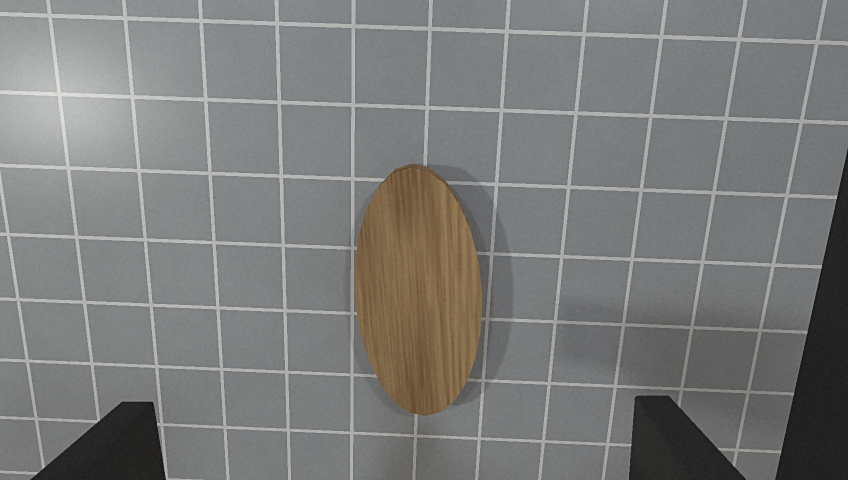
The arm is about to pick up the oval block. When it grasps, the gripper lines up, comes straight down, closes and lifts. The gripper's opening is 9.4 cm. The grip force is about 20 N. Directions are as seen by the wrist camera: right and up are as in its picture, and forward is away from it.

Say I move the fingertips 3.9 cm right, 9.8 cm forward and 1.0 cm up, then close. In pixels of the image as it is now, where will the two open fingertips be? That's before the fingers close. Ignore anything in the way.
(387, 321) and (638, 317)

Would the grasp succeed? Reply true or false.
false

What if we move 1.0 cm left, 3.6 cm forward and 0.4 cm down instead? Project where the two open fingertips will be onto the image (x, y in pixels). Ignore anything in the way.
(185, 411) and (539, 407)

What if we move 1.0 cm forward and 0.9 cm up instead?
(181, 385) and (614, 380)

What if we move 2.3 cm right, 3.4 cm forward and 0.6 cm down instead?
(309, 417) and (669, 414)

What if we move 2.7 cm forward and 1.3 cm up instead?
(211, 352) and (590, 346)

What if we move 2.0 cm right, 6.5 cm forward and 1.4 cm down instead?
(320, 411) and (618, 408)
